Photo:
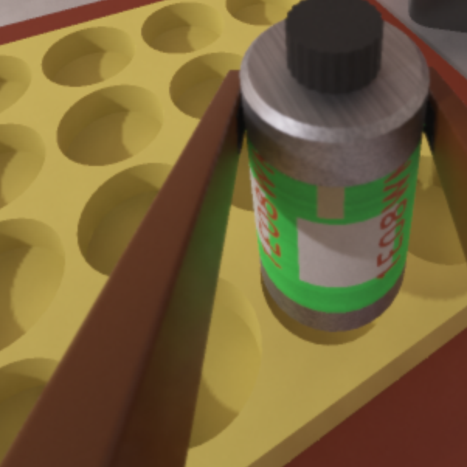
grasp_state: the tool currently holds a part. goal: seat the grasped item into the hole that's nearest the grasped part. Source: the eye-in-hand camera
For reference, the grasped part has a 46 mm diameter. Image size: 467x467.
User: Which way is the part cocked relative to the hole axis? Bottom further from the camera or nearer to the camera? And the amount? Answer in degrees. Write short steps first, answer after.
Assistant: Bottom at [332, 253]
50 mm back along its center line: [332, 146]
If it were straight, that would be at [343, 148]
The difference has a component of 0.6 px further from the camera
At about 3.04 px/mm, that's 0.6 / 3.04 = 0.2 mm
Its top leans asin(0.2 / 50) = 0° that way
So: 0 deg
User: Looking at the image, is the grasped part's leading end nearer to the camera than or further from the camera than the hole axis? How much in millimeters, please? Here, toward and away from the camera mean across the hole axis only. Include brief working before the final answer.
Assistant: Bottom at [332, 253], hole at [325, 269]
Gap along the axis ≈ 27.9 mm
Pushed straight in, it lands at [327, 299]
Its miss has a component of 29.8 px nearer to the camera
Scale that way ≈ 2.96 px/mm
Offset = 29.8 / 2.96 = 10.1 mm
So: 10.1 mm nearer
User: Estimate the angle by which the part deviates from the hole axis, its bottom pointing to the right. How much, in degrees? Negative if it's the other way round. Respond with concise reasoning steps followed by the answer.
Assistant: Bottom at [332, 253]
50 mm back along its center line: [332, 146]
If it were straight, that would be at [343, 148]
The difference has a component of 10.8 px to the left
At about 3.7 px/mm, that's 10.8 / 3.7 = 2.9 mm
Its top leans asin(2.9 / 50) = 3° that way, so its bottom points to the right
So: 3
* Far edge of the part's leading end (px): [338, 194]
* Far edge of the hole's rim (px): [332, 208]
